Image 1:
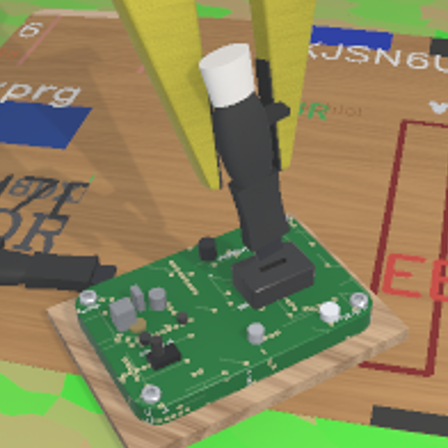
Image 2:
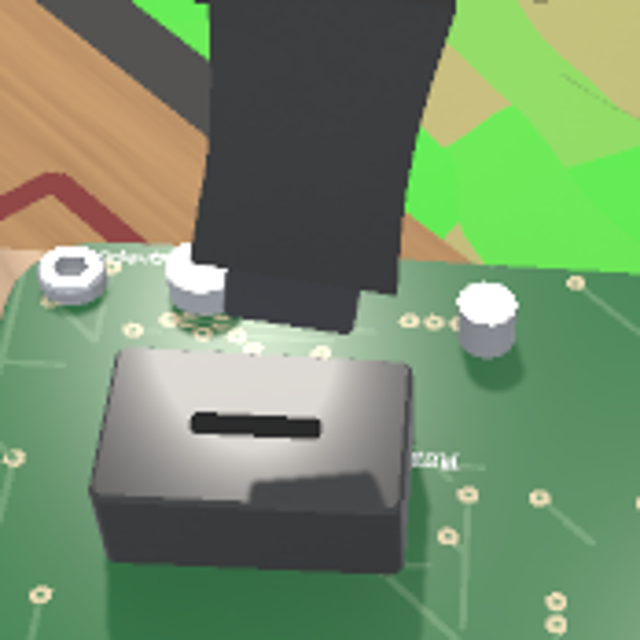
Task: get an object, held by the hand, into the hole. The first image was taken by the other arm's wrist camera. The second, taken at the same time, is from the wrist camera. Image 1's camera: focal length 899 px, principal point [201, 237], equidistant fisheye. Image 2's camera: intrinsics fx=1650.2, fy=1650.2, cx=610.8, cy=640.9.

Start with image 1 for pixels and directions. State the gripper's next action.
Tilt the object's upper end 8 degrees to the right and 3 degrees away from the viewer, pivoting on its leading end. Move the object 0.8 mm to the right and 4.2 mm away from the viewer. Then push it straight in.

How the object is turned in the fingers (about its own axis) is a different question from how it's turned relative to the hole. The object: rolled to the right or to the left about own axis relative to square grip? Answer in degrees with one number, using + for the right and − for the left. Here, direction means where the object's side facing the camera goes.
0

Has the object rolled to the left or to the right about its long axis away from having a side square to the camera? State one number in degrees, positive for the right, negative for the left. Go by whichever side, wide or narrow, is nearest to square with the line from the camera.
+23
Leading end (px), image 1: [270, 253]
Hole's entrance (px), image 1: [273, 264]
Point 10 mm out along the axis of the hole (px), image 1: [272, 241]
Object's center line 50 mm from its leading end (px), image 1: [241, 127]
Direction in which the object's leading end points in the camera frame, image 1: [0.21, 0.71, 0.67]
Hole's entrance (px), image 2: [256, 425]
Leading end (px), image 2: [289, 317]
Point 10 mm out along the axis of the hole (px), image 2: [244, 335]
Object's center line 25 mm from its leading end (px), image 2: [324, 45]
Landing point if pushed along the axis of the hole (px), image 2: [296, 396]
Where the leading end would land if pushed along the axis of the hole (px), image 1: [270, 273]

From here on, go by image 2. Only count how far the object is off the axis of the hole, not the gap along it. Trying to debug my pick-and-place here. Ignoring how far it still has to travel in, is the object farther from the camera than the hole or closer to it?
Farther

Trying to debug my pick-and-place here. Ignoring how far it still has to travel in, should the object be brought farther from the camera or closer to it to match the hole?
Closer
